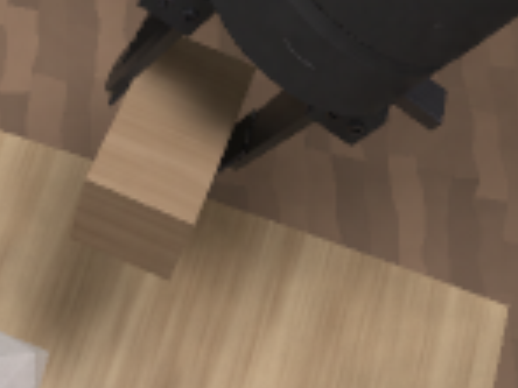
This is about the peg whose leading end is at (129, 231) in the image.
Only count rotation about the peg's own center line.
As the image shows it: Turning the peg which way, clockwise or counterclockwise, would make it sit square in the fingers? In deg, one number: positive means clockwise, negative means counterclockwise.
20
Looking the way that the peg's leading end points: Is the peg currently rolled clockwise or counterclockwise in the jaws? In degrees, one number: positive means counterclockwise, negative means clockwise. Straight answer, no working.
-20
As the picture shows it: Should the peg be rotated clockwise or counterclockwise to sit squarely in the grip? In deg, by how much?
20° clockwise
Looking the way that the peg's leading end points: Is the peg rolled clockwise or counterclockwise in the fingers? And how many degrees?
20° clockwise
